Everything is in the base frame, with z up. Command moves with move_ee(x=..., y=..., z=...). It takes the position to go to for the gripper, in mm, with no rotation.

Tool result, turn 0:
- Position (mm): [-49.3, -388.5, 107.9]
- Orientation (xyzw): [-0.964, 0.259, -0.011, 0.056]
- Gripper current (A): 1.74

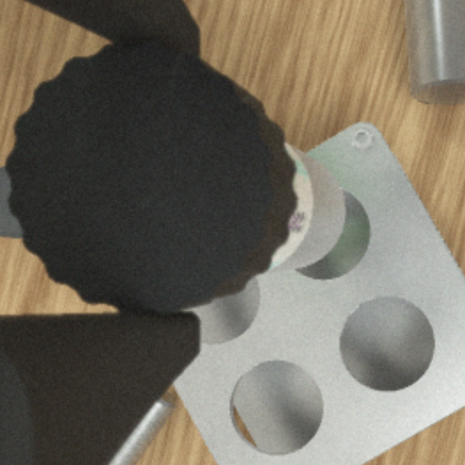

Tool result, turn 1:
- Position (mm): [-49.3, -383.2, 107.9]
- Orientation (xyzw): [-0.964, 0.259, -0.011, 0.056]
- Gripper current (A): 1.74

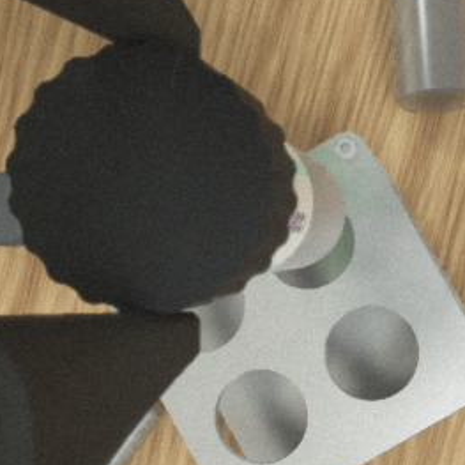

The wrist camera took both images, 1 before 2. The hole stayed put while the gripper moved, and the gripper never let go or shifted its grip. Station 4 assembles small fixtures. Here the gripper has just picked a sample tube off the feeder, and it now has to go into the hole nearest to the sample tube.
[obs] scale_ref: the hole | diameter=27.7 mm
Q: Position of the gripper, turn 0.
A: [-49.3, -388.5, 107.9]

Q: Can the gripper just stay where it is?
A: move_ee(x=-49.3, y=-383.2, z=107.9)
